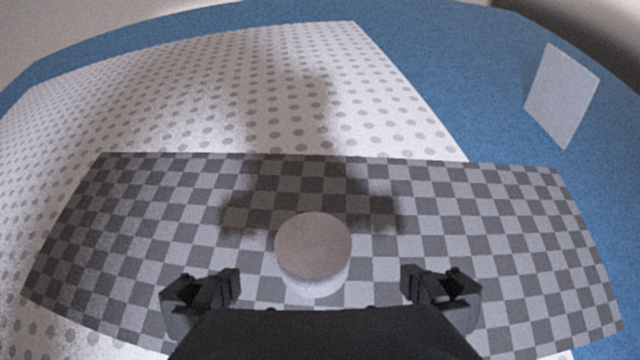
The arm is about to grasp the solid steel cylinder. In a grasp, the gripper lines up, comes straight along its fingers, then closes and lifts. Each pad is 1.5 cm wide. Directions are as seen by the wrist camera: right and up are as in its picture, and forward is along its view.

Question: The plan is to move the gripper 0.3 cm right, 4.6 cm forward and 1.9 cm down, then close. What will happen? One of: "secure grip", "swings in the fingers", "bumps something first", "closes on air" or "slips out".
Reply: slips out
